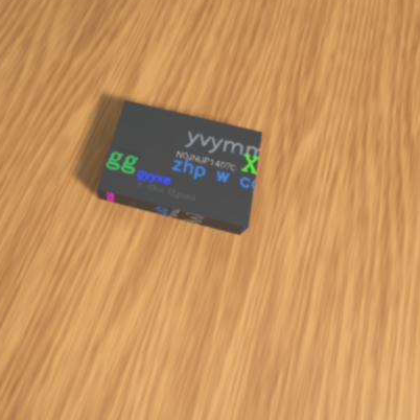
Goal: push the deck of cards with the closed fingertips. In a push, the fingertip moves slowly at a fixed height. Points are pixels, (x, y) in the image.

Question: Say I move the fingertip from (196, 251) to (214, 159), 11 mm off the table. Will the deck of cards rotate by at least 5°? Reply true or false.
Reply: true

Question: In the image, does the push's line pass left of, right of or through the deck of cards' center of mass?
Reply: Right of it
